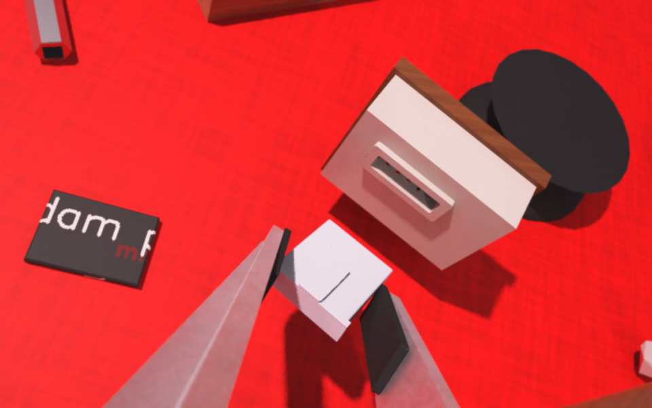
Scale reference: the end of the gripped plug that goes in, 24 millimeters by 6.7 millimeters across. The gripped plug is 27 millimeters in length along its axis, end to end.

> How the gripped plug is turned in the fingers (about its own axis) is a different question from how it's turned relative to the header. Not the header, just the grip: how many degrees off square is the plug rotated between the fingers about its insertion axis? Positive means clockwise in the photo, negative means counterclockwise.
-6°
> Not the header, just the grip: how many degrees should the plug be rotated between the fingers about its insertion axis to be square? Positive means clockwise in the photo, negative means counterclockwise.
6°
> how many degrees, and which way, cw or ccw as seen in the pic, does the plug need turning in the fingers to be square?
6° cw
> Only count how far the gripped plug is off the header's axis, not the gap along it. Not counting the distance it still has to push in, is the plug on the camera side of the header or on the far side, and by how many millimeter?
On the far side, 5.3 mm.
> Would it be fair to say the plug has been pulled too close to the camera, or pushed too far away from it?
pushed
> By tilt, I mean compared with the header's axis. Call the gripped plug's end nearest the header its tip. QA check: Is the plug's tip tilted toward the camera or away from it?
The tip is tilted 16° away from the camera.
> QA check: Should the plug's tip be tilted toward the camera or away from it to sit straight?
The tip should be tilted 16° toward the camera.
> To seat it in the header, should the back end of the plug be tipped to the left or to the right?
right
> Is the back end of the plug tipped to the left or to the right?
left
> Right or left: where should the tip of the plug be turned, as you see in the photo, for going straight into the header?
left
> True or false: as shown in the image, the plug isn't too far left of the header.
False
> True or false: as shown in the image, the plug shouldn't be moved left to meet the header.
True
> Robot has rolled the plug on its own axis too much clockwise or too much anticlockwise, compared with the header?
anticlockwise
